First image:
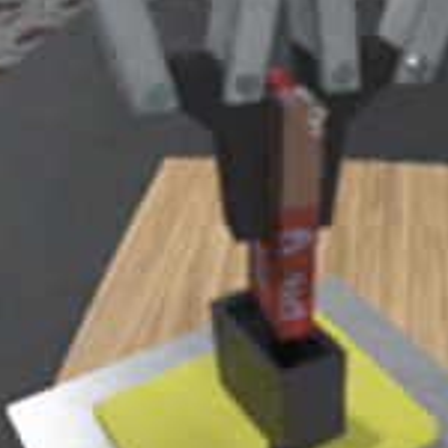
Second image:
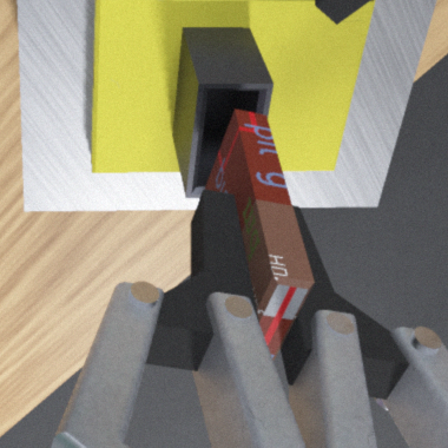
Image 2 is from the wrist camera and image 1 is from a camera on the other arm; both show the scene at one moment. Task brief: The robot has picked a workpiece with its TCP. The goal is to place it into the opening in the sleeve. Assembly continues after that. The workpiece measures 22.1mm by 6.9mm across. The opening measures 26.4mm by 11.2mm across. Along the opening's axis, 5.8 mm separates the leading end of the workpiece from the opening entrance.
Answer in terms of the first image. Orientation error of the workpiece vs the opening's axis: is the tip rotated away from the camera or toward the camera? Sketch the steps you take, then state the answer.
Tip at (278, 308)
30 mm back along its center line: (280, 180)
If it were straight, that would be at (271, 182)
The difference has a component of 2.1 px away from the camera
At about 2.53 px/mm, that's 2.1 / 2.53 = 0.8 mm
Its back end leans asin(0.8 / 30) = 2° that way, so its tip points toward the camera
=> toward

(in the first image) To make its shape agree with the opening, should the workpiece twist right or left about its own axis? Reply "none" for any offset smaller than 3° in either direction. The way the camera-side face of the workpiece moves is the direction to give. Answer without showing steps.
right

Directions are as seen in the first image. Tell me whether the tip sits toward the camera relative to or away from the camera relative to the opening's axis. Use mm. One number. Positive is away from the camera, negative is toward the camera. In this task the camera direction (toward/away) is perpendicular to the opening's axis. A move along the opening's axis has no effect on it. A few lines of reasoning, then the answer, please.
The first image: tip at (278, 308), opening at (275, 324)
The second image: tip at (233, 151), opening at (227, 143)
Let g be the gap along the axis, d the offset away from the first image's camera, and s the offset to the right in the first image
s ≈ 1.0 mm
In the first image it looks 3.4 mm out along the axis: 0.78 g + 0.63 d = 3.4
In the second image it looks 0.7 mm across the axis (right is positive): -0.75 d - 0.66 s = 0.7
Solving: g = 5.8 mm, d = -1.8 mm
=> -1.8

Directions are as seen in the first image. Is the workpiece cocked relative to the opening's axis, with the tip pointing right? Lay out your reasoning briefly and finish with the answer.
Tip at (278, 308)
30 mm back along its center line: (280, 180)
If it were straight, that would be at (271, 182)
The difference has a component of 8.5 px right
At about 5.36 px/mm, that's 8.5 / 5.36 = 1.6 mm
Its back end leans asin(1.6 / 30) = 3° that way, so its tip points left
=> no
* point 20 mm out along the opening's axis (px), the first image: (270, 247)
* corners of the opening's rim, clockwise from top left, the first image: (223, 303), (266, 286), (330, 348), (284, 368)
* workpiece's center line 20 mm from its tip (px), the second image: (246, 212)
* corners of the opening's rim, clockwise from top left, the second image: (208, 93), (260, 93), (244, 189), (197, 190)
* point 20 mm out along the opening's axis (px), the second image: (245, 201)
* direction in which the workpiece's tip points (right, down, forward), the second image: [-0.01, -0.57, 0.82]
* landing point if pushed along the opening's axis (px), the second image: (228, 136)
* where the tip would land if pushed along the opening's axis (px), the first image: (279, 329)

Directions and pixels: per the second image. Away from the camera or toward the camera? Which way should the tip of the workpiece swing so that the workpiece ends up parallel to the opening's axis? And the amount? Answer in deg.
1° toward
